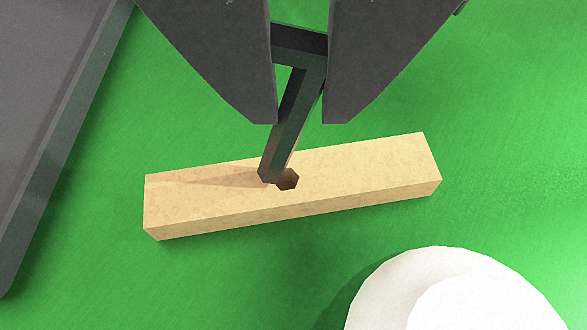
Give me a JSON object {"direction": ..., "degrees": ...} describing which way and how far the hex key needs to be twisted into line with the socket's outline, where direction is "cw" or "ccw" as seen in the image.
{"direction": "ccw", "degrees": 10}
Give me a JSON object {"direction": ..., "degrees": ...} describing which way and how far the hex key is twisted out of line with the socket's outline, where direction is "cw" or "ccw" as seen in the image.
{"direction": "cw", "degrees": 10}
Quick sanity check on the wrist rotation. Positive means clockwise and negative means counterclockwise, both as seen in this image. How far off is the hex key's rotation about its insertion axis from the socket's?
10°
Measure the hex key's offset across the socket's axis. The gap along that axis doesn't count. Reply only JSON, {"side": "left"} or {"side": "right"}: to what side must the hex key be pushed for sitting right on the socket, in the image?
{"side": "right"}
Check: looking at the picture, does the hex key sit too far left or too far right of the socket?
Too far left
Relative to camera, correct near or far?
Near
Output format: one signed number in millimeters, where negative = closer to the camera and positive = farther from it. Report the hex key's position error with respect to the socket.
1.0
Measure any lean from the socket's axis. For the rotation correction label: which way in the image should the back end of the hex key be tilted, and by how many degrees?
Left, 16°
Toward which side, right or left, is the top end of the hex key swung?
right
